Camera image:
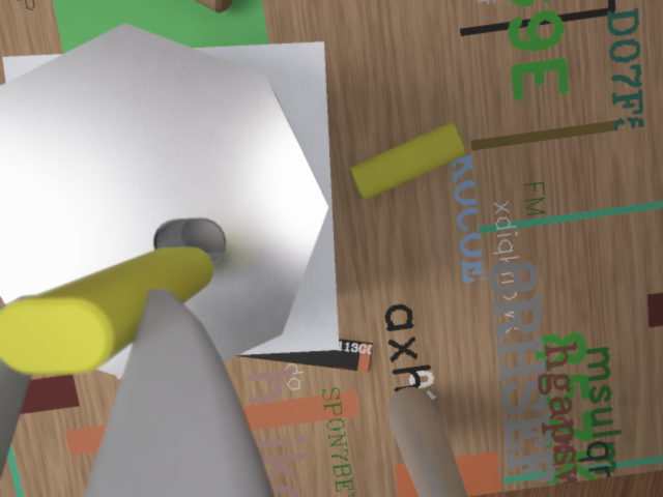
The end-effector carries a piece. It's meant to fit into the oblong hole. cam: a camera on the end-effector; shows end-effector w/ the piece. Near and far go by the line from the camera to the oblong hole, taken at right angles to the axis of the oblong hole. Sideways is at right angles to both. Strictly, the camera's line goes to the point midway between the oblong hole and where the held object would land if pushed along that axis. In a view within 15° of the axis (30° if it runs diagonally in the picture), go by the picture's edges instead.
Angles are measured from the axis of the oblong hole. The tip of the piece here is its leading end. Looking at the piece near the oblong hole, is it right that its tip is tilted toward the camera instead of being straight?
Yes
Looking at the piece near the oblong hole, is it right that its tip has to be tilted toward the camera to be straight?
No
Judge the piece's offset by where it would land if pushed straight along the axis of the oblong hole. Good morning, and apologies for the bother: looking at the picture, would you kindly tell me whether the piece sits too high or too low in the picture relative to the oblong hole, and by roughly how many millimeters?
Too low, by 5 mm
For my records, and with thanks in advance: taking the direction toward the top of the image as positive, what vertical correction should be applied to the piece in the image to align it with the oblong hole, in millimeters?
+5 mm
